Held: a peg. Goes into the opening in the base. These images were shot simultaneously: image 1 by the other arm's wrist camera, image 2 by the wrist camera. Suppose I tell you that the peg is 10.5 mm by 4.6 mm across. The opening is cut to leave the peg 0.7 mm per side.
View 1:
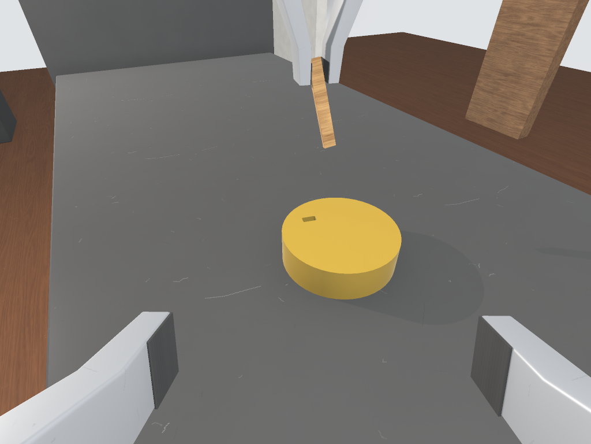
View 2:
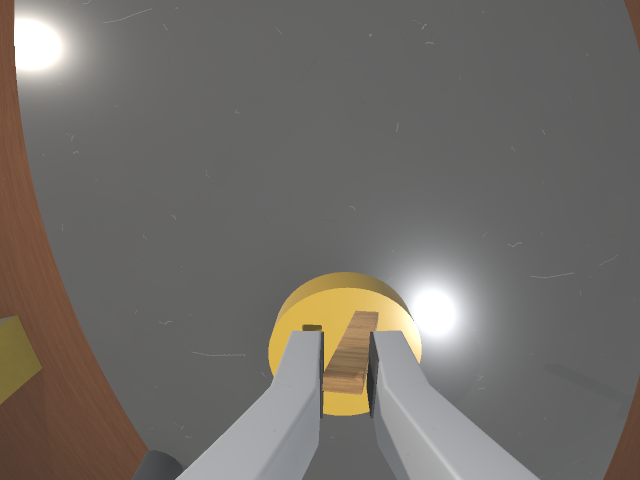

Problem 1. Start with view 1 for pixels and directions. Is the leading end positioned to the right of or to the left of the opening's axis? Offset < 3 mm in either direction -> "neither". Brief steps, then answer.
Leading end at [329, 146], opening at [309, 218]
Gap along the axis ≈ 49.4 mm
Pushed straight in, it lands at [326, 194]
Its miss has a component of 15.5 px right
Scale that way ≈ 1.1 px/mm
Offset = 15.5 / 1.1 = 14.1 mm
Final answer: Right
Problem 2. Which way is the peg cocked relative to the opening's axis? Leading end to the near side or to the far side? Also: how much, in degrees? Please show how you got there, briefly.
If it were straight, the peg would be seen about 65° from end-on
It's seen about 72° from end-on
Its rear end leans 72 - 65 = 7° to the far side, so its leading end points to the near side
Final answer: Near side, 7°
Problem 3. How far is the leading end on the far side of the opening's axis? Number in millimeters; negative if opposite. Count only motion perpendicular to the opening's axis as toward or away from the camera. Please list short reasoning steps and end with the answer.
View 1: leading end at [329, 146], opening at [309, 218]
View 2: leading end at [366, 316], opening at [312, 329]
Let g be the gap along the axis, d the offset away from view 1's camera, and s the offset to the right in view 1
s ≈ 14.2 mm
In view 1 it looks 63.5 mm out along the axis: 0.8 g + 0.6 d - 0.02 s = 63.5
In view 2 it looks -8.1 mm out along the axis: 0.47 g - 0.86 d + 0.21 s = -8.1
Solving: g = 49.7 mm, d = 40.0 mm
Final answer: 40.0
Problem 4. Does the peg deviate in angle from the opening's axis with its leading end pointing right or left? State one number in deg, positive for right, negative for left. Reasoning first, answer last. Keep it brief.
Leading end at [329, 146]
50 mm back along its center line: [318, 86]
If it were straight, that would be at [333, 86]
The difference has a component of 15.2 px left
At about 1.28 px/mm, that's 15.2 / 1.28 = 11.9 mm
Its rear end leans asin(11.9 / 50) = 14° that way, so its leading end points right
Final answer: 14
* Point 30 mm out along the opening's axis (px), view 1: [310, 189]
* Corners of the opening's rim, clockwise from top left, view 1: [301, 218], [314, 215], [316, 219], [303, 222]
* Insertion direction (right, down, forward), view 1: [-0.01, 0.79, 0.62]
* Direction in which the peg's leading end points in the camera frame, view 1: [0.22, 0.84, 0.49]
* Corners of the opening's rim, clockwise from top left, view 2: [302, 324], [321, 324], [321, 333], [302, 333]
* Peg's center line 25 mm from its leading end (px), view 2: [360, 332]
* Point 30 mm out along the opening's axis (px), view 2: [309, 355]
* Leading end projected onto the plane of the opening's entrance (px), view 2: [358, 278]
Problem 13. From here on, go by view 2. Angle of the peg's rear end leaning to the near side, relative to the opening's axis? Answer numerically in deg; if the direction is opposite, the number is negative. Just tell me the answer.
11
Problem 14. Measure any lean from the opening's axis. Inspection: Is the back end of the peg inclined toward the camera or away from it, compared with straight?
The back end is inclined 11° toward the camera.
